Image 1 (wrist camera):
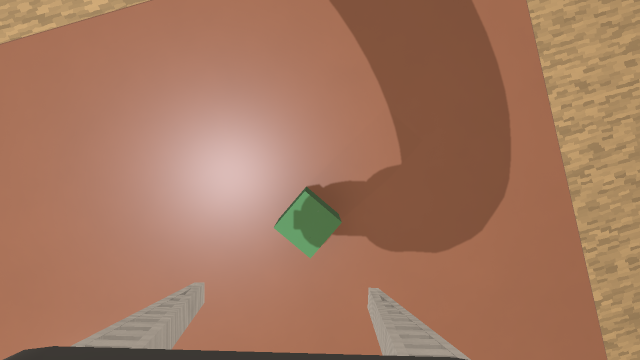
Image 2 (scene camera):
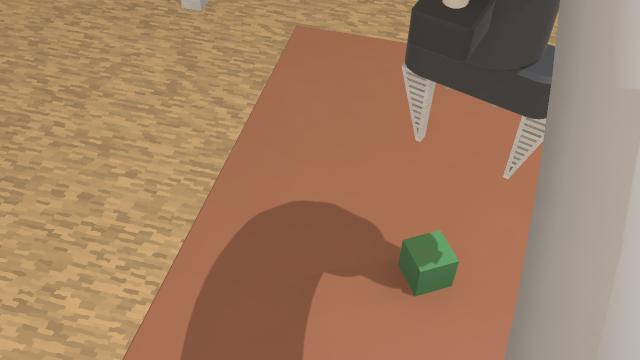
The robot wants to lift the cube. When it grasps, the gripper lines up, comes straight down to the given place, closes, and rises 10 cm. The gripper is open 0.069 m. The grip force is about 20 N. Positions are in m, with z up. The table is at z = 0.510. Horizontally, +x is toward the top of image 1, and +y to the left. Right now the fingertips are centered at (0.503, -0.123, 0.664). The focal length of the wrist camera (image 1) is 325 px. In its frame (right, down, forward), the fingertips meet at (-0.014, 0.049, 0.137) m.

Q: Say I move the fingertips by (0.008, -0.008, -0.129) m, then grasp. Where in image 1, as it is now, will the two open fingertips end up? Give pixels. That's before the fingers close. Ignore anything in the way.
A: (268, 215) and (352, 218)

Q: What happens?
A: It's held firmly, and lifts cleanly.

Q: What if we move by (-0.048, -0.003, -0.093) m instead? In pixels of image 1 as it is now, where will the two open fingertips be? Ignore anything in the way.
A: (255, 303) and (351, 306)

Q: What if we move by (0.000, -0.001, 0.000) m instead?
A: (206, 292) and (370, 297)
